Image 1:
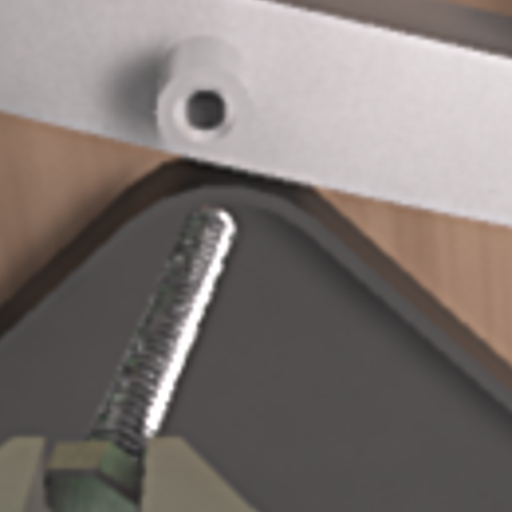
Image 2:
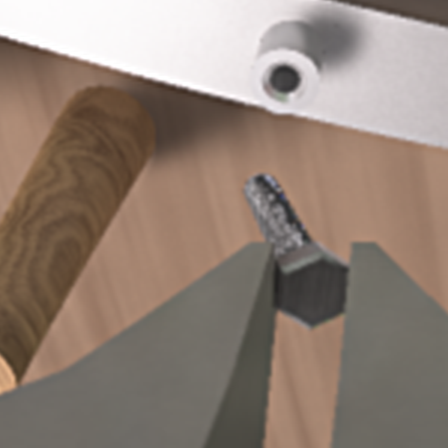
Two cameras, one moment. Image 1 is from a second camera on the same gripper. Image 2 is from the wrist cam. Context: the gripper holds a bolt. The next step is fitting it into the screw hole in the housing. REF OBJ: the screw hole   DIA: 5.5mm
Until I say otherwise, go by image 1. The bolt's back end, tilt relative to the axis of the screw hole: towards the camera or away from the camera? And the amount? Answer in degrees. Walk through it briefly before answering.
Tip at (211, 226)
30 mm back along its center line: (114, 450)
If it were straight, that would be at (219, 393)
The difference has a component of 67.4 px away from the camera
At about 10.52 px/mm, that's 67.4 / 10.52 = 6.4 mm
Its back end leans asin(6.4 / 30) = 12° that way, so its tip points towards the camera
=> away, 12 degrees
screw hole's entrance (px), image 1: (205, 113)
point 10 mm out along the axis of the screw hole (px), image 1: (206, 143)
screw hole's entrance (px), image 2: (284, 82)
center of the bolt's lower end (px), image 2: (261, 189)
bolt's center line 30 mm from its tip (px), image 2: (304, 271)
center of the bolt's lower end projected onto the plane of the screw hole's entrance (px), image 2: (284, 85)
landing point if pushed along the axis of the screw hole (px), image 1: (205, 108)
